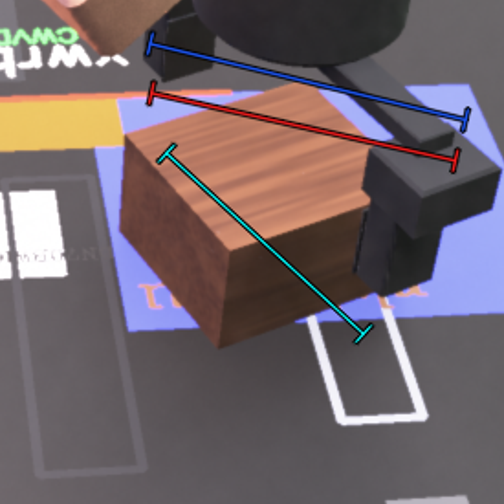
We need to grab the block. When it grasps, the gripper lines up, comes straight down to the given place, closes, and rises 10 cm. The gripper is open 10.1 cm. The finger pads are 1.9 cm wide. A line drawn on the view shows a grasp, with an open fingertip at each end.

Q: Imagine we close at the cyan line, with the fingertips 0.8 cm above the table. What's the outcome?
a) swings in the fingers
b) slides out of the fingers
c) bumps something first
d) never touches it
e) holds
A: e
